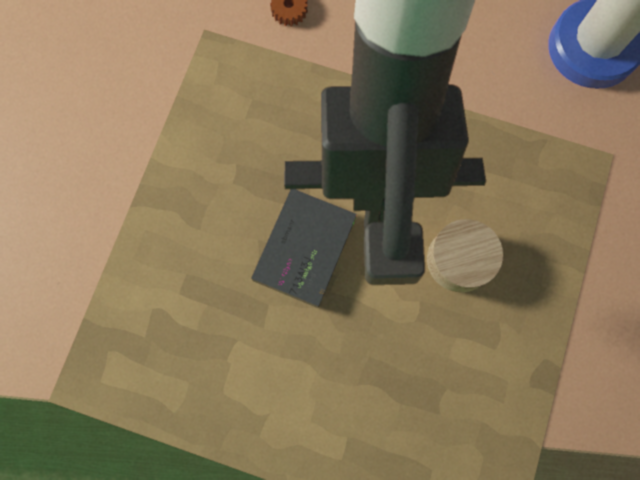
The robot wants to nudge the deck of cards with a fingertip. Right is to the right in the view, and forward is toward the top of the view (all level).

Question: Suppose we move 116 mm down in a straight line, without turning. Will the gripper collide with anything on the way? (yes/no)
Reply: no
